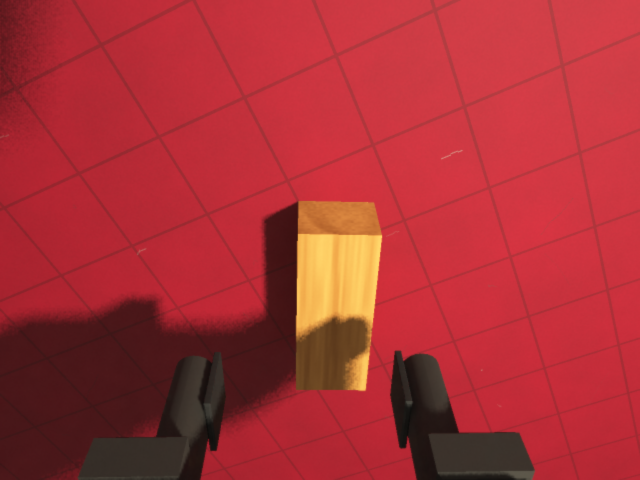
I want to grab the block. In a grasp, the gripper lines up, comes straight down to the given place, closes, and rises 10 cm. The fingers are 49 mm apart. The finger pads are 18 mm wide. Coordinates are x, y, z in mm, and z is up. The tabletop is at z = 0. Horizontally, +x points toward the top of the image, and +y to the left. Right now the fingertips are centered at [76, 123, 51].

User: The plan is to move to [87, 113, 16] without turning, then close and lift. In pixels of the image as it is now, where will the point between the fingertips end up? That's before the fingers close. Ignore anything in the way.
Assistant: [336, 273]

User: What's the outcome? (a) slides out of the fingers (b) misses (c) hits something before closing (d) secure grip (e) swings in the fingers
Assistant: d

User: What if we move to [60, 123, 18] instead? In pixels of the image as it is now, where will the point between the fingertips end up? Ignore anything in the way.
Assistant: [308, 338]

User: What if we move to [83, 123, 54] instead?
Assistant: [307, 361]
